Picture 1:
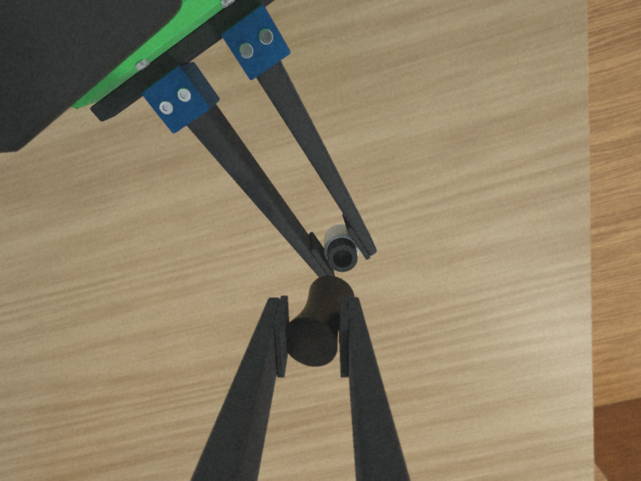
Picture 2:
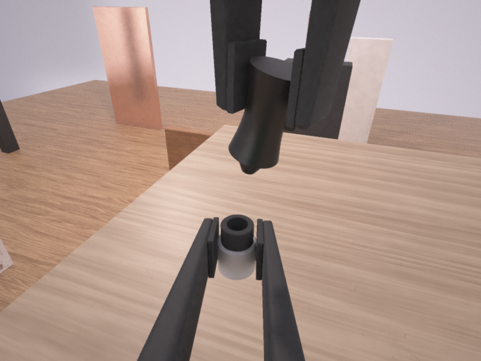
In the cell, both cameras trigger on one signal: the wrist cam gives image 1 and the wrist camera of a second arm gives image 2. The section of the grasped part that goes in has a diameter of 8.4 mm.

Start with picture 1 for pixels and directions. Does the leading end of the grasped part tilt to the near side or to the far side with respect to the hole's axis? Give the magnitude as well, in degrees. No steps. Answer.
2 degrees to the far side

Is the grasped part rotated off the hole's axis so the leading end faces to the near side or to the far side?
Far side

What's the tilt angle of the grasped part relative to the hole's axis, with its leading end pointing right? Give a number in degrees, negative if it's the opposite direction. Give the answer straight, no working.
15

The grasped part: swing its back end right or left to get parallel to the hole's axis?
Right

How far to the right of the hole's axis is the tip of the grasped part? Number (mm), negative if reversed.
-4.1

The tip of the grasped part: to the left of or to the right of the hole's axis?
Left
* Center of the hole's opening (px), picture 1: (342, 258)
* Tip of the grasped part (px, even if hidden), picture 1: (336, 287)
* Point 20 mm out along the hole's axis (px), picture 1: (345, 279)
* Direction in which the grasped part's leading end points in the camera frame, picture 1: [0.26, -0.35, 0.90]
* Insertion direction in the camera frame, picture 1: [0.00, -0.37, 0.93]
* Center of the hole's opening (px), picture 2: (237, 223)
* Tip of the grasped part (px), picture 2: (248, 169)
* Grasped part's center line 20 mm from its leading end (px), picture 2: (264, 120)
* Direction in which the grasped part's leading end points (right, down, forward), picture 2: [-0.23, 0.75, 0.61]
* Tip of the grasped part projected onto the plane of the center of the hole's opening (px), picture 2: (246, 227)
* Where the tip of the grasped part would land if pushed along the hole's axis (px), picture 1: (333, 259)
